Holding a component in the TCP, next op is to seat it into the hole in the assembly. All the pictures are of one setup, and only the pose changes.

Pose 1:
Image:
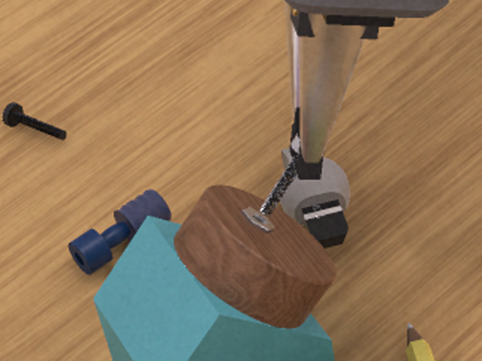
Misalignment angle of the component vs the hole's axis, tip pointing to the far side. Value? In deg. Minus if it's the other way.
2
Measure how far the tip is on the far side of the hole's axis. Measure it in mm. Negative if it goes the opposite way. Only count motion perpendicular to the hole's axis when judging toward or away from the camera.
-1.4
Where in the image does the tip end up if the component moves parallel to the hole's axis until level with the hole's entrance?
(259, 219)
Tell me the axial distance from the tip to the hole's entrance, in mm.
3.3

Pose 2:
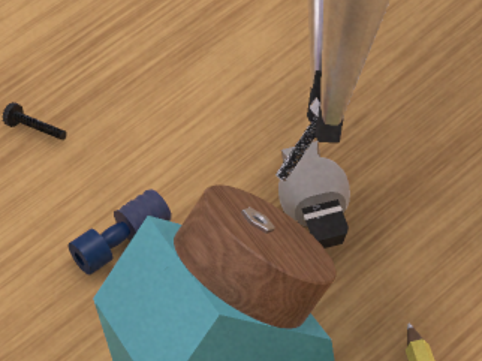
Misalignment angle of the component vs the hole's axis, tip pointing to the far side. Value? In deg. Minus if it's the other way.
0
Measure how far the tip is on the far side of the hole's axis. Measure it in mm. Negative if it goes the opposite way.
-1.0
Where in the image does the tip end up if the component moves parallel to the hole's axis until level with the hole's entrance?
(254, 215)
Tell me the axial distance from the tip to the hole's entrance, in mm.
18.6

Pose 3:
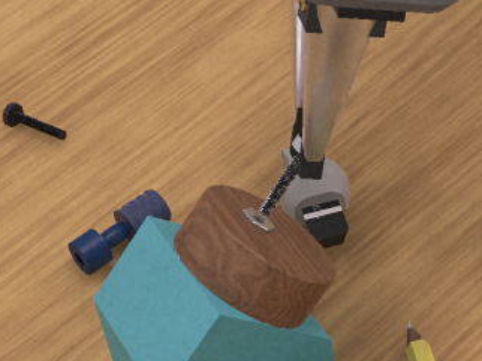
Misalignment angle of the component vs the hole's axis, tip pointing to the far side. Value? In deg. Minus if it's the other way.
0
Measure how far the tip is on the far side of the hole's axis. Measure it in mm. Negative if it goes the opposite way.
0.0
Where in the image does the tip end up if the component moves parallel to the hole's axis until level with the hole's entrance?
(259, 218)
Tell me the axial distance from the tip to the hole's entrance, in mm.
2.8
